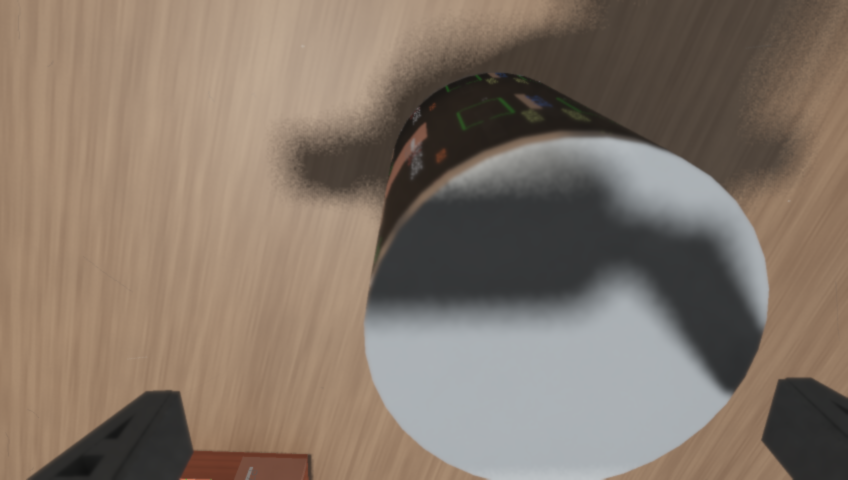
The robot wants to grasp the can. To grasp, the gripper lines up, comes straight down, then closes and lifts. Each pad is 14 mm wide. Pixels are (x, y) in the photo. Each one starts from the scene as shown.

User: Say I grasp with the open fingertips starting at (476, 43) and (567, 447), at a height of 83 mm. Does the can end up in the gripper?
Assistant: Yes

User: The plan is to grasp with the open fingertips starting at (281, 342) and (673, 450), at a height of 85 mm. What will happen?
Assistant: It slips out as the fingers close.

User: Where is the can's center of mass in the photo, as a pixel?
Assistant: (514, 228)

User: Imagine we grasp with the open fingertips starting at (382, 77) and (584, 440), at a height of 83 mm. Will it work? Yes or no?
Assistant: Yes

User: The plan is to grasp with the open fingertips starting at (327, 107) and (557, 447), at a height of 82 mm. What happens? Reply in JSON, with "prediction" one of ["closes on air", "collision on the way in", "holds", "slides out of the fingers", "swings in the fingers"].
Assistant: {"prediction": "holds"}

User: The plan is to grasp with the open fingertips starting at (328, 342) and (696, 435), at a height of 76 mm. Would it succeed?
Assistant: No.

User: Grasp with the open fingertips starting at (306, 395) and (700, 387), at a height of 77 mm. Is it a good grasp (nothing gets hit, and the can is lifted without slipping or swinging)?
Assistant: No
